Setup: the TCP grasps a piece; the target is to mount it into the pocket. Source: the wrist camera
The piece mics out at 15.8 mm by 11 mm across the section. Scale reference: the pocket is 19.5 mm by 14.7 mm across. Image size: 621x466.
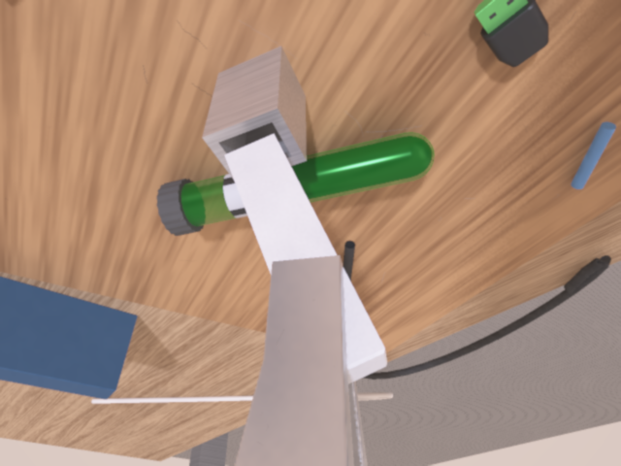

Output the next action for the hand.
Swing the piece's back end 21 degrees left, pivoting on its tip. Twist it 10 degrees counterclockwise, as seen from its back end. Move the piece 5.4 mm away from the camera. Then guide it straight in.
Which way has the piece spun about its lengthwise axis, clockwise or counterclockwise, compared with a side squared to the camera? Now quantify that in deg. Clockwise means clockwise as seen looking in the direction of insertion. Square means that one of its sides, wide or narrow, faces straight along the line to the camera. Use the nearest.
0 degrees
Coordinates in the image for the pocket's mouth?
[255, 149]
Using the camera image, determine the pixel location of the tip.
[254, 155]
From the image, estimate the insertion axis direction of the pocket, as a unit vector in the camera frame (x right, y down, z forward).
[-0.02, -0.76, 0.65]
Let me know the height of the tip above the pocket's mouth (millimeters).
10.0 mm
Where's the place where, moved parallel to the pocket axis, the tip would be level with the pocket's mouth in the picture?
[256, 136]
